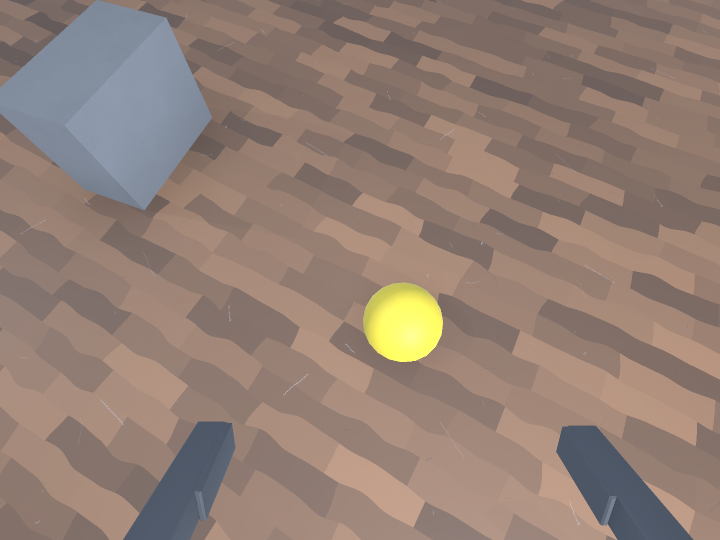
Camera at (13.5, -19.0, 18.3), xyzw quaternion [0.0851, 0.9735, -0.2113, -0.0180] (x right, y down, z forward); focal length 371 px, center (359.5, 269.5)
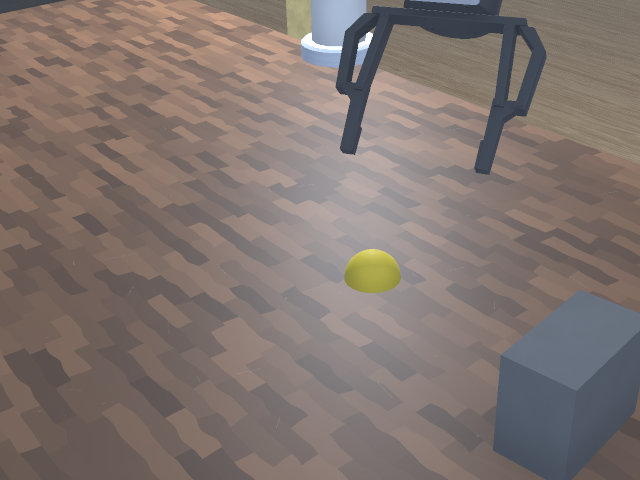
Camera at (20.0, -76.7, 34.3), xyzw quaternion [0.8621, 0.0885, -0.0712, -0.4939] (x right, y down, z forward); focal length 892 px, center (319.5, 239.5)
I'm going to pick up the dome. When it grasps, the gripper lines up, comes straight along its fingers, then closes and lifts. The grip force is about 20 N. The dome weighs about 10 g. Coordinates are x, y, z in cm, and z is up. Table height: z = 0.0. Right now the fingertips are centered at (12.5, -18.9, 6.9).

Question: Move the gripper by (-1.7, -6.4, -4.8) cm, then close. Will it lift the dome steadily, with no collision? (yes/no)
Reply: no
